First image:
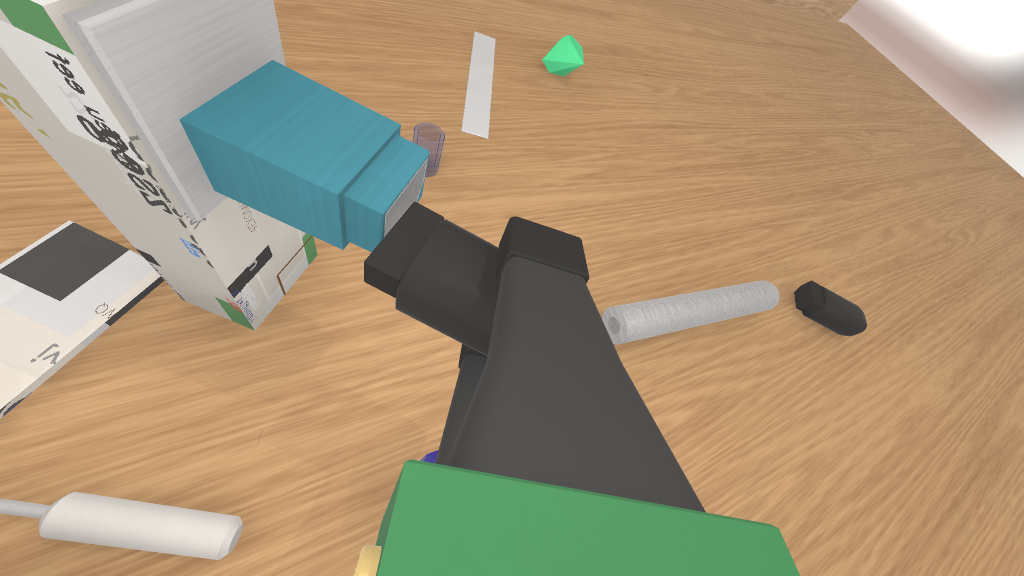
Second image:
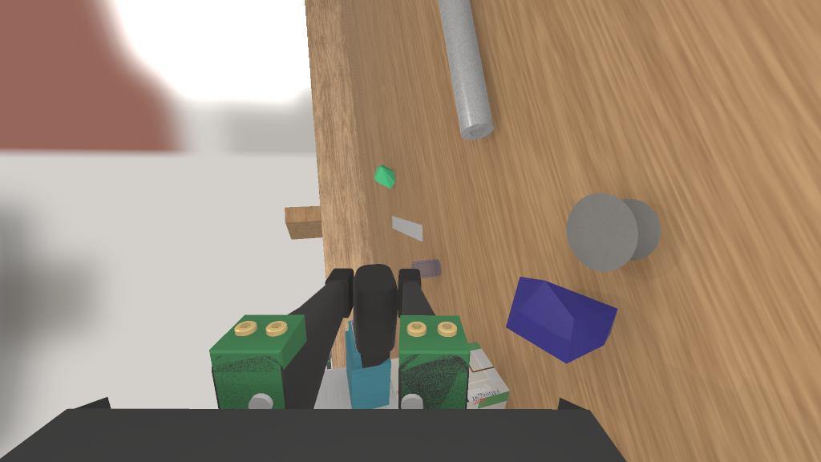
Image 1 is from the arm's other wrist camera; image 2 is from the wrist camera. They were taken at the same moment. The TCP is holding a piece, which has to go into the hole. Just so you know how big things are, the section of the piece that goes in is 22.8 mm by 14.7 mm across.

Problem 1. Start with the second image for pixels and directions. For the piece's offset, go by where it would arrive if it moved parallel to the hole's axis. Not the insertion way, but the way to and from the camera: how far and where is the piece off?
14.1 mm too close to the camera
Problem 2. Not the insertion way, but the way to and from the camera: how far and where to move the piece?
14.1 mm farther from the camera
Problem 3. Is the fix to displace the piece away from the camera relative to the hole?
Yes
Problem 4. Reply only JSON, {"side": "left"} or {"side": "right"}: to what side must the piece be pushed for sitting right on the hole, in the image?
{"side": "left"}
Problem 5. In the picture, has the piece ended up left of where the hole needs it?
No
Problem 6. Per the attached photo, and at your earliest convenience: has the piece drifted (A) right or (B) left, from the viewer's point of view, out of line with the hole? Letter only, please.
A
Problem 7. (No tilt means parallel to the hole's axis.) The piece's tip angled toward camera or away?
away
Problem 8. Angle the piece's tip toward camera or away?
toward
